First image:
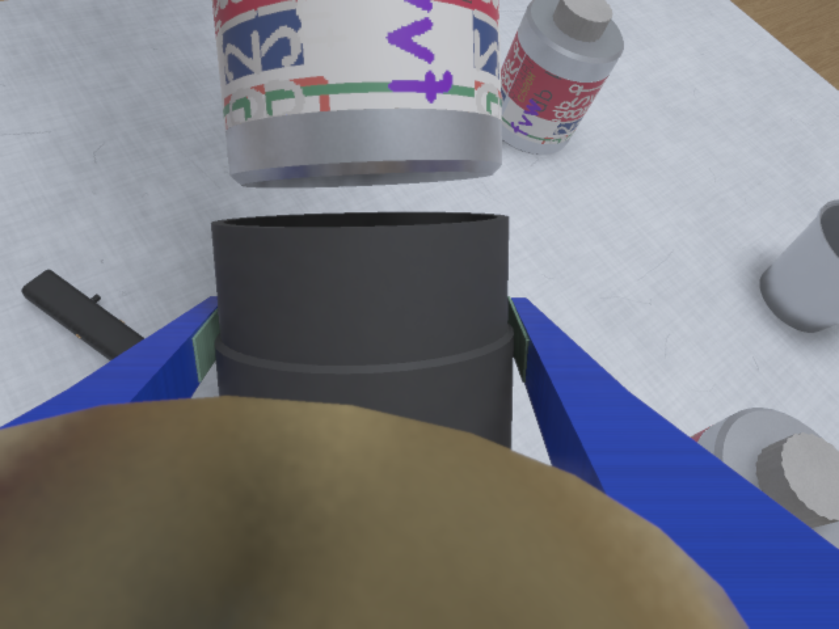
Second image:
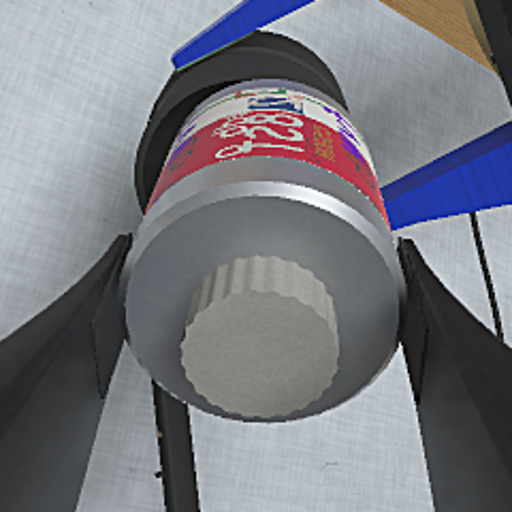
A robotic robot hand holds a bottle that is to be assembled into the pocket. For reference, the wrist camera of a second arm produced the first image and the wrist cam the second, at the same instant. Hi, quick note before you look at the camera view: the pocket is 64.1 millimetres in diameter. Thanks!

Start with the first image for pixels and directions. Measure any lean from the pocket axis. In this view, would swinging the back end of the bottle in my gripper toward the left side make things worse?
Yes

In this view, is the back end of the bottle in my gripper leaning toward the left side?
Yes

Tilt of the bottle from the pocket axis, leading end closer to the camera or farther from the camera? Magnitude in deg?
2 degrees closer

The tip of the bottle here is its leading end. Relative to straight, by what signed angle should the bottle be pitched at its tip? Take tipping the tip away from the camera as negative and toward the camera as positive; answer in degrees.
-2°

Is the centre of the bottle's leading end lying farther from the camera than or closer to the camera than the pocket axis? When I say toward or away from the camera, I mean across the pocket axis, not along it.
closer

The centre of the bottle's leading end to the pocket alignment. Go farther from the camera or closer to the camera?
farther

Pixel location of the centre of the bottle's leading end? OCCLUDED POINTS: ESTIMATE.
(368, 181)

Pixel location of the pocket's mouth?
(363, 218)

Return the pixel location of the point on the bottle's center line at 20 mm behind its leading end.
(363, 86)

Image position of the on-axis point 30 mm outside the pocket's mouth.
(358, 85)

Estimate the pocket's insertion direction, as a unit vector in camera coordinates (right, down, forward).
[0.01, 0.98, 0.20]

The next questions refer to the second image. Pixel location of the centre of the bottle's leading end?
(270, 174)

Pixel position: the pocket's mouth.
(247, 182)

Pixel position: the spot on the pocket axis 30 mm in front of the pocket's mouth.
(243, 224)

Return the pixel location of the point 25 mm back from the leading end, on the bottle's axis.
(268, 213)

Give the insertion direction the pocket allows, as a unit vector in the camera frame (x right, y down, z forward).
[0.00, -0.39, 0.92]

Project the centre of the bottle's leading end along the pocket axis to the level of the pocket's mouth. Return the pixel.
(270, 164)

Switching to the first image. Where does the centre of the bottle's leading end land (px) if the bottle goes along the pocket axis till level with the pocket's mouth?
(370, 219)
